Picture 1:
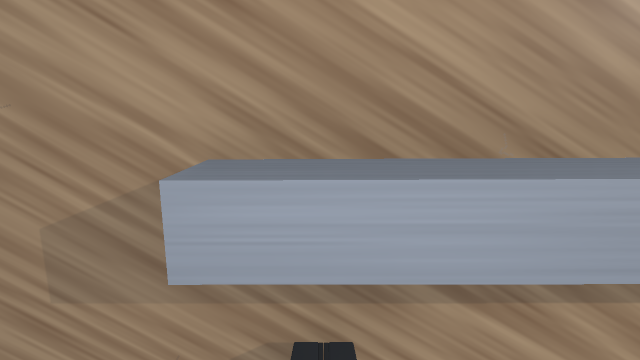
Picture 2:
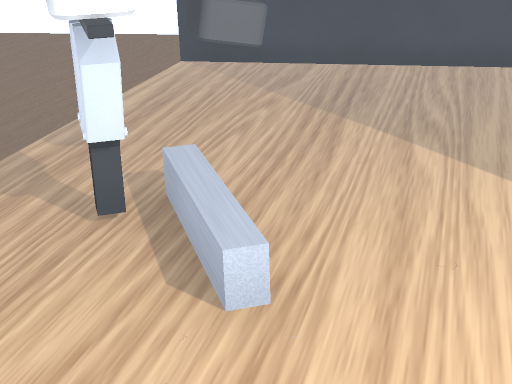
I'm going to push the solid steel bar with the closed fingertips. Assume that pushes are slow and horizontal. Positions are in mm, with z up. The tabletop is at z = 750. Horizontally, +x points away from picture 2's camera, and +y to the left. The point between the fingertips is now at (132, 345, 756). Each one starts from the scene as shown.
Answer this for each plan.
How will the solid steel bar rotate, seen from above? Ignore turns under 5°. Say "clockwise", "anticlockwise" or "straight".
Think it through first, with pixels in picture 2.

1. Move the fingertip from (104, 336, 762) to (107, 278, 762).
Center of mass: (207, 213)
Path: (116, 216) to (223, 211)
Looking along the push, its line passes 9 mm left of the center of mass.
Pushing on the left turns it clockwise.
Answer: clockwise

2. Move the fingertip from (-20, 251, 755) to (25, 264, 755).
Center of mass: (207, 213)
Path: (280, 349) to (248, 294)
Looking along the push, its line passes 1 mm right of the center of mass.
That leaves almost no lever to turn it.
Answer: straight

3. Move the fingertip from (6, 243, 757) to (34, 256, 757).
Center of mass: (207, 213)
Path: (297, 310) to (265, 280)
The line of the push goes through the center of mass.
That leaves almost no lever to turn it.
Answer: straight
